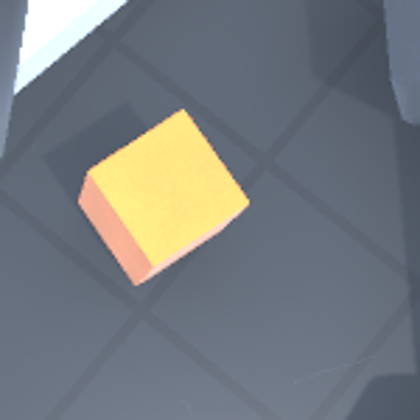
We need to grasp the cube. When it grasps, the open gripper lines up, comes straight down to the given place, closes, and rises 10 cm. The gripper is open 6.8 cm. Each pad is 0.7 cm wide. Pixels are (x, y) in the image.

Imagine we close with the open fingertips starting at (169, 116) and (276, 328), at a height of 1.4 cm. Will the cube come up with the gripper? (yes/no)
yes
